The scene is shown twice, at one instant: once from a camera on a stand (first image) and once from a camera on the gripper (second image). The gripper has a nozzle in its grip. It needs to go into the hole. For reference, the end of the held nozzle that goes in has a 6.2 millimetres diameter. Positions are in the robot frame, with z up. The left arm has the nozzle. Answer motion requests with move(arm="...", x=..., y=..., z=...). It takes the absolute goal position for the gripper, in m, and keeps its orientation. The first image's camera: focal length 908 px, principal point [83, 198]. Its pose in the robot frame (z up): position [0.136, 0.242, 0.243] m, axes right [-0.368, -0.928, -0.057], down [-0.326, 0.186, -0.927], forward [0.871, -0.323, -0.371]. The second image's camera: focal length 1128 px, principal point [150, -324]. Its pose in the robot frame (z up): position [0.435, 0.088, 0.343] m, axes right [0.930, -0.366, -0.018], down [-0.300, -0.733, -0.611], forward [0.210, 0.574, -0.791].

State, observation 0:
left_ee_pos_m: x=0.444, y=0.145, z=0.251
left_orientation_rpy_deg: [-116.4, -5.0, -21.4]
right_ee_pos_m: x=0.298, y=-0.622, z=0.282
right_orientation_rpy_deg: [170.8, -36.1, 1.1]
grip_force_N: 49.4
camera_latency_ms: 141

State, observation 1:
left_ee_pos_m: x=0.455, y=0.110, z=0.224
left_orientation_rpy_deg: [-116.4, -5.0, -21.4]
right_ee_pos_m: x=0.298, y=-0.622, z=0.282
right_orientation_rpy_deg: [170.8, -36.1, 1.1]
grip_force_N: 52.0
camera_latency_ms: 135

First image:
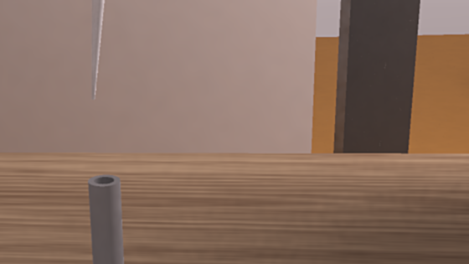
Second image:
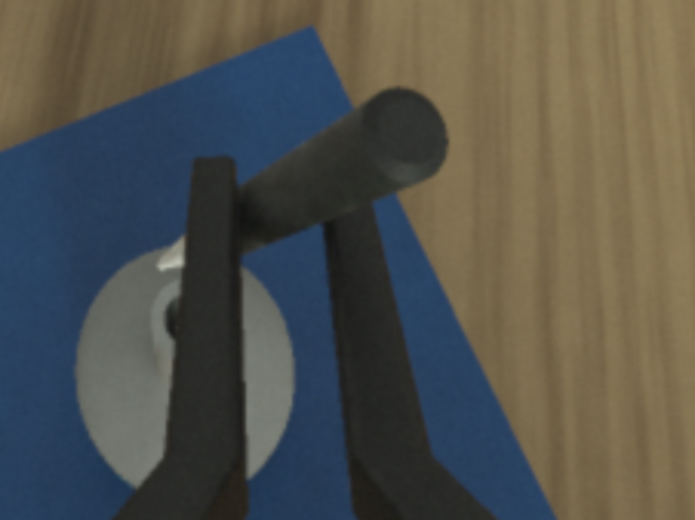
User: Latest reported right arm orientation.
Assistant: [170.8, -36.1, 1.1]
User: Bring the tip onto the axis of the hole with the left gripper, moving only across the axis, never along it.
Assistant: move(arm="left", x=0.458, y=0.106, z=0.224)
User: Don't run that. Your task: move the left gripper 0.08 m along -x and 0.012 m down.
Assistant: move(arm="left", x=0.375, y=0.110, z=0.212)
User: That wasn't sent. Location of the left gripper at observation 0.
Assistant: x=0.444, y=0.145, z=0.251
